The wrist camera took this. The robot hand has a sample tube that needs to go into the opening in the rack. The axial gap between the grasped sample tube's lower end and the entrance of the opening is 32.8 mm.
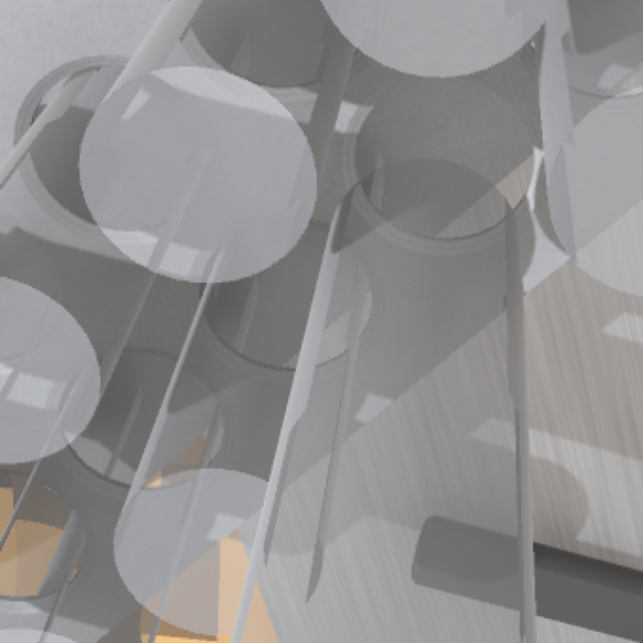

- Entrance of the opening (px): [444, 164]
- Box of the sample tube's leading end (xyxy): [340, 164, 511, 318]
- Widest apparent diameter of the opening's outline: 180 px
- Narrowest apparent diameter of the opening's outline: 164 px
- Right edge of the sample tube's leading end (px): [511, 250]
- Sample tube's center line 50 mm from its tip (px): [403, 461]
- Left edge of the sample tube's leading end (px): [339, 236]
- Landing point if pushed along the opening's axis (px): [434, 146]
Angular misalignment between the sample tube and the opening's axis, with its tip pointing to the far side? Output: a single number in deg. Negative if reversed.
1
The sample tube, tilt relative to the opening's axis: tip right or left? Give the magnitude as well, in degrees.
0°
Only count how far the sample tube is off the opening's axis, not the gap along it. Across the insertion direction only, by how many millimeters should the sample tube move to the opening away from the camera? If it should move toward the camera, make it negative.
+3 mm
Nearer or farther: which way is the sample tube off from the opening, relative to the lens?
Nearer
